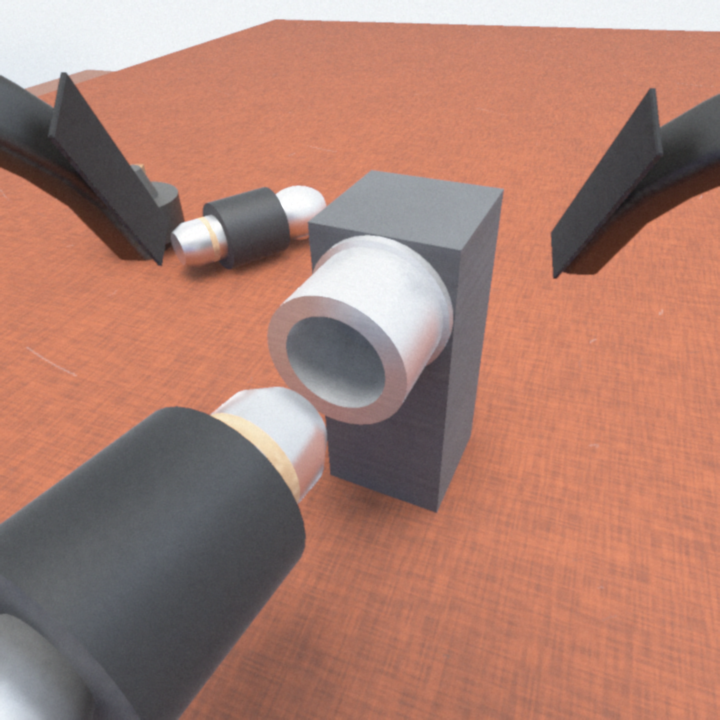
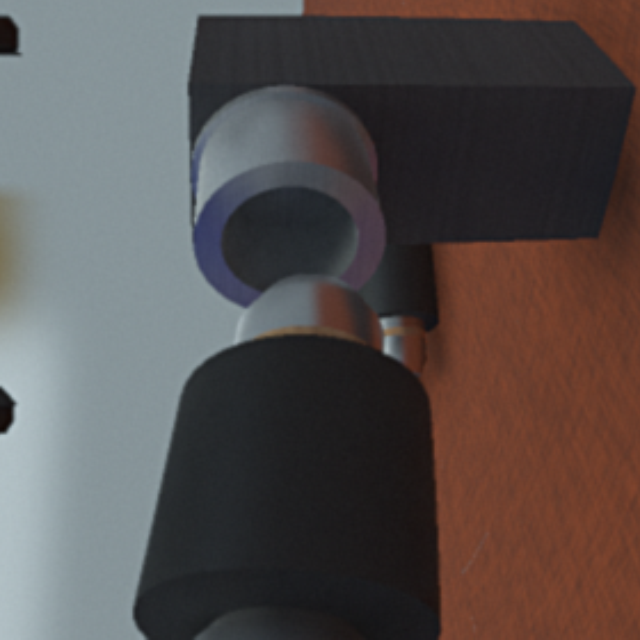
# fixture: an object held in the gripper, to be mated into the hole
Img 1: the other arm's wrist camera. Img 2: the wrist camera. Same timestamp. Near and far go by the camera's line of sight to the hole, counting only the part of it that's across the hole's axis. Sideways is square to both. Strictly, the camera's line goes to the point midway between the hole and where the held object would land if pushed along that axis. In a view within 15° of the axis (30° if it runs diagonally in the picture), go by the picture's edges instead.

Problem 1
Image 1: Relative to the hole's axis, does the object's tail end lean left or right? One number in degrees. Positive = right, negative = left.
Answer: -6

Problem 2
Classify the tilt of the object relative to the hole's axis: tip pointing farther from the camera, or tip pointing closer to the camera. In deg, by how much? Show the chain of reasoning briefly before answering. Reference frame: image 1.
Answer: Tip at [291, 423]
50 mm back along its center line: [132, 579]
If it were straight, that would be at [150, 601]
The difference has a component of 4.6 px closer to the camera
At about 1.7 px/mm, that's 4.6 / 1.7 = 2.7 mm
Its tail end leans asin(2.7 / 50) = 3° that way, so its tip points farther from the camera
Final answer: 3° farther

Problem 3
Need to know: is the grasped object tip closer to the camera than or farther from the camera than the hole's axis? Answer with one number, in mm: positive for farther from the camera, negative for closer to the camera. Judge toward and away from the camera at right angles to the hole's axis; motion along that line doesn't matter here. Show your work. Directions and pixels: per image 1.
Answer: Image 1: tip at [291, 423], hole at [334, 364]
Image 2: tip at [312, 312], hole at [289, 243]
Let g be the gap along the axis, d the offset away from image 1's camera, and s the offset to the right in image 1
s ≈ 0.8 mm
In image 1 it looks 17.8 mm out along the axis: 0.74 g + 0.68 d = 17.8
In image 2 it looks 3.5 mm across the axis (right is positive): 0.79 d + 0.61 s = 3.5
Solving: g = 20.6 mm, d = 3.8 mm
Final answer: 3.8
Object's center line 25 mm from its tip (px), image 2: [305, 412]
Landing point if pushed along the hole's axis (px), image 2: [306, 248]
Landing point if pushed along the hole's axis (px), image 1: [330, 373]
